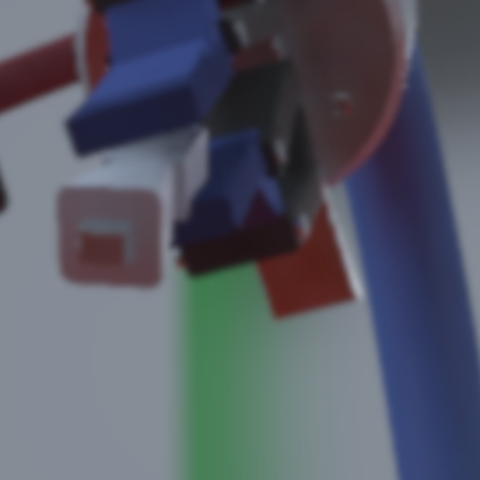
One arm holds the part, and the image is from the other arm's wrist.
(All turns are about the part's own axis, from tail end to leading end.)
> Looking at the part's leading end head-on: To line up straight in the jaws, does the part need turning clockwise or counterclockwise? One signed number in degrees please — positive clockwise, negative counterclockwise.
-19
